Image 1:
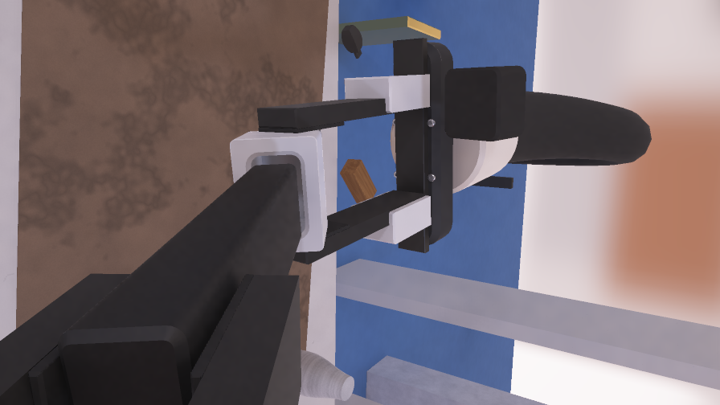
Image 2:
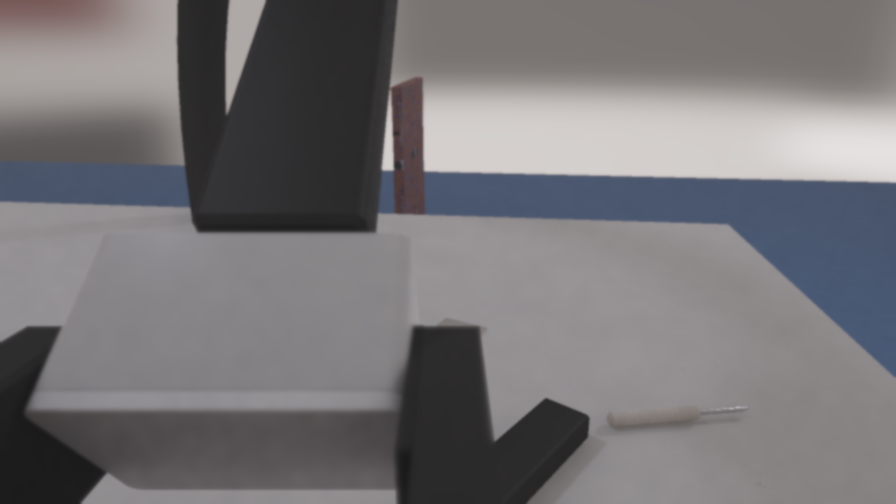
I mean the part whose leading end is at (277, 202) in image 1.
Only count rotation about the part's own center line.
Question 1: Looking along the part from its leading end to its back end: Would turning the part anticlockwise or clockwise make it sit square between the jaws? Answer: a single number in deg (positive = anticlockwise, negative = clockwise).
3
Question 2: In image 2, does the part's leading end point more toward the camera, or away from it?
Toward
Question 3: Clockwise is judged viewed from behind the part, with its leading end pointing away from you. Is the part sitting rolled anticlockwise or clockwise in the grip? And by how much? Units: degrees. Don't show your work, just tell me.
Anticlockwise, 3°
